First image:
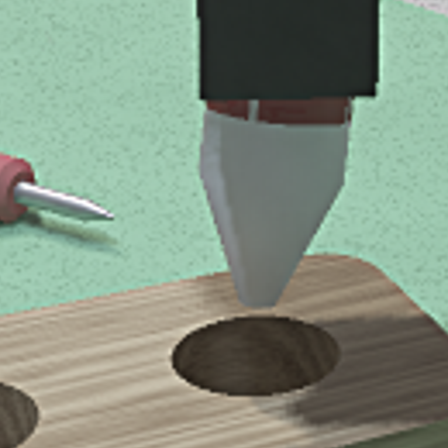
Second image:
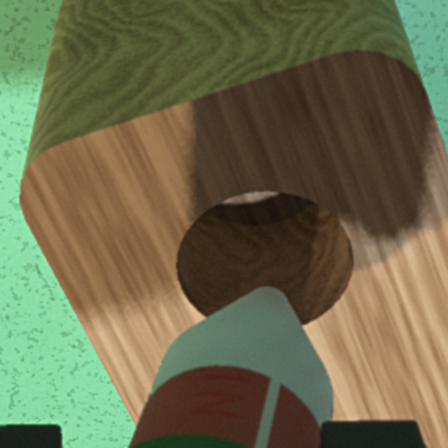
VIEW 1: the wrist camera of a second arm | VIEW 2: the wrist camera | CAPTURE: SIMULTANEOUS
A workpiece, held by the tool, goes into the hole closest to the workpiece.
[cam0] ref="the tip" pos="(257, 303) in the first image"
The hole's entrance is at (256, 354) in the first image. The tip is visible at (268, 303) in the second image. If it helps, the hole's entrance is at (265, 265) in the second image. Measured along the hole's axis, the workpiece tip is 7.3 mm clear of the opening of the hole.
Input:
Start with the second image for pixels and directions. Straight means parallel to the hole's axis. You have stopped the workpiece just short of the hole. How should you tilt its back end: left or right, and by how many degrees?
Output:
Right, 11°
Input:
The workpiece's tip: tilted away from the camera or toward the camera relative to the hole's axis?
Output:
Away
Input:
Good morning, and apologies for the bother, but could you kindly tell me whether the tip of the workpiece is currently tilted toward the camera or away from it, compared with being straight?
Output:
Away
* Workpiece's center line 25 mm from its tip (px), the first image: (278, 111)
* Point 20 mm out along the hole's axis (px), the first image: (254, 212)
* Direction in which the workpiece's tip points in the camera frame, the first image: [-0.12, 0.99, 0.10]
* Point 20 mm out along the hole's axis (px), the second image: (275, 384)
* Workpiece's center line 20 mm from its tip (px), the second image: (239, 414)
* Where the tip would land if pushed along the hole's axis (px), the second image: (265, 263)
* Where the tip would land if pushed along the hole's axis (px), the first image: (257, 354)
